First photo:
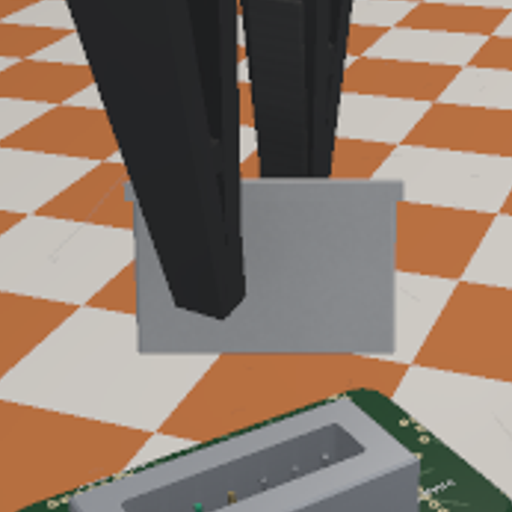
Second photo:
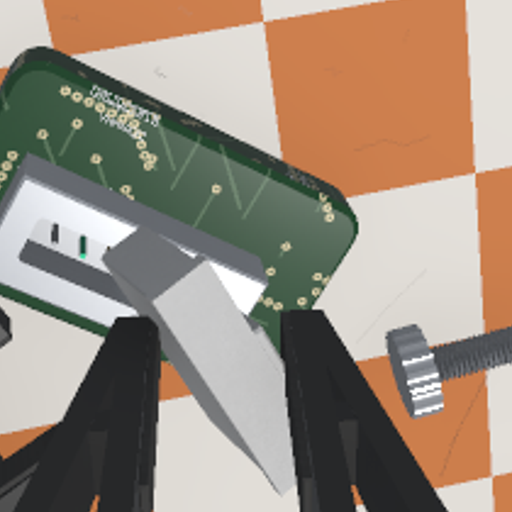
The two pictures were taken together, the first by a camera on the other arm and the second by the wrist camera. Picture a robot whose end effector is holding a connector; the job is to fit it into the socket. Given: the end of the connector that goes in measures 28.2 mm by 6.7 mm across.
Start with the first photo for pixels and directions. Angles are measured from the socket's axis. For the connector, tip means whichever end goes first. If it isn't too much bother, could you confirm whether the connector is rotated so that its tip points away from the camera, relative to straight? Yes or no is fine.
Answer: No
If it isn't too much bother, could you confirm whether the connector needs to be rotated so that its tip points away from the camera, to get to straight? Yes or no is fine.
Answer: Yes
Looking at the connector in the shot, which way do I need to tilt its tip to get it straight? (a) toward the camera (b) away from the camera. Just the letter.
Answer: b
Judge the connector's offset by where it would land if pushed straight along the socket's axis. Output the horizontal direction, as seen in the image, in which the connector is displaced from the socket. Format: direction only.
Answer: right
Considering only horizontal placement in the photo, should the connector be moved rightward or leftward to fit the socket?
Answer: It should be moved leftward.
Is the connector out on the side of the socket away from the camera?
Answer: Yes
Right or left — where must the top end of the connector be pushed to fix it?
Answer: It must be pushed to the left.
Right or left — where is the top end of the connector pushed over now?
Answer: It is pushed over to the right.
